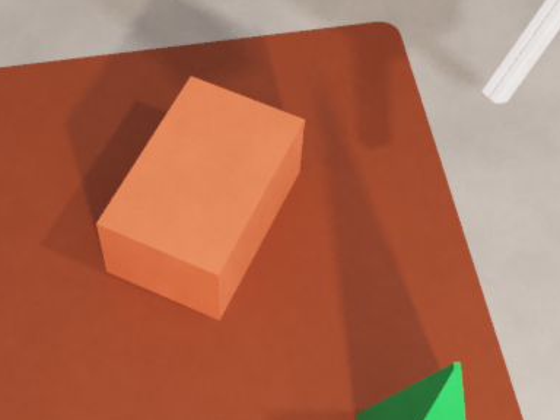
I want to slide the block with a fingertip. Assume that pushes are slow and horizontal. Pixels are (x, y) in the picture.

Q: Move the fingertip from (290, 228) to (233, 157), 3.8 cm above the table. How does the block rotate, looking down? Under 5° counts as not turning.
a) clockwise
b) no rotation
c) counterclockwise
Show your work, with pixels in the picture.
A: In the picture, it goes mostly up.
The center of mass is at (204, 196). Projected to the push's height, it's at (204, 180).
The push's line passes right of the center of mass.
Pushing up, right of the center of mass, turns it counterclockwise.
Answer: c
